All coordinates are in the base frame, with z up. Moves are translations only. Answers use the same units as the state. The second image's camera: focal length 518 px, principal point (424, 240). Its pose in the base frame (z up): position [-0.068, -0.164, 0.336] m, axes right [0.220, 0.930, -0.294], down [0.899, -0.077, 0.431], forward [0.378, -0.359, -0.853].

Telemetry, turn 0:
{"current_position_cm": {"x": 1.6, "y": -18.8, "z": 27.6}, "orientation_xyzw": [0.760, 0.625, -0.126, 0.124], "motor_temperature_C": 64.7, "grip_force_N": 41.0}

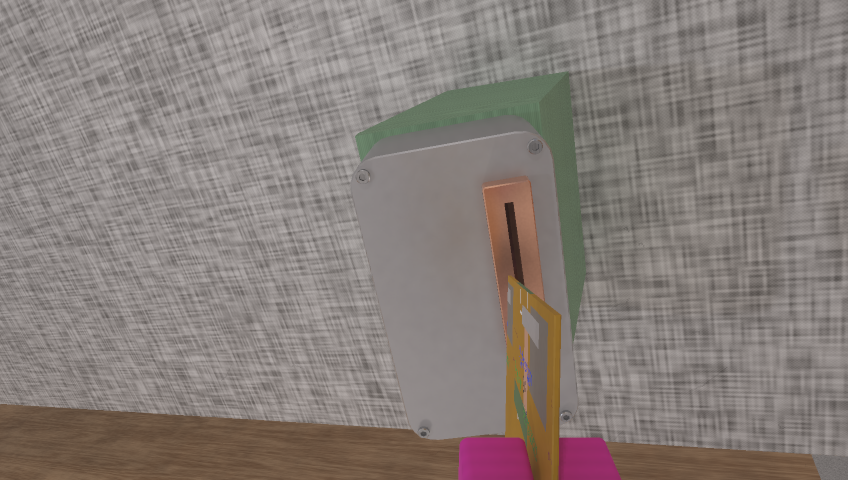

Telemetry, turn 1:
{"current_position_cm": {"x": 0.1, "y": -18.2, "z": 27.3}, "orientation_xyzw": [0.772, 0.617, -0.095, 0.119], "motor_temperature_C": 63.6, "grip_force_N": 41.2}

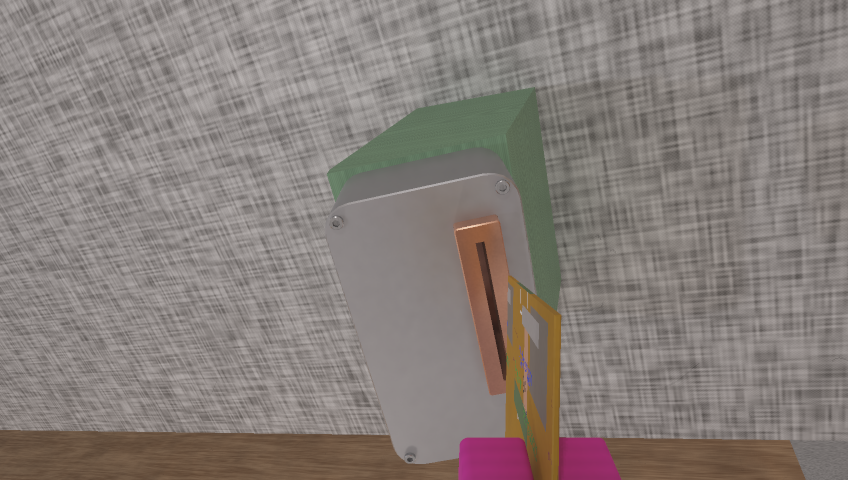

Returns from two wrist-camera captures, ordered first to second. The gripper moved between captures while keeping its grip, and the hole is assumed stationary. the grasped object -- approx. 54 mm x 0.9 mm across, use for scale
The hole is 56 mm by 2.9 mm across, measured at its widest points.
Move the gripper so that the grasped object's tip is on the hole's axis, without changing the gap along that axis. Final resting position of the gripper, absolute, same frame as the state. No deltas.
{"x": 0.1, "y": -18.2, "z": 27.3}

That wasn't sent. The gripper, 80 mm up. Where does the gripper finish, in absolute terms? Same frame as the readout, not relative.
{"x": 0.1, "y": -18.2, "z": 35.3}

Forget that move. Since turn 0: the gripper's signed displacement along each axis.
{"x": -1.5, "y": 0.6, "z": -0.3}

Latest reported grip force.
41.2 N
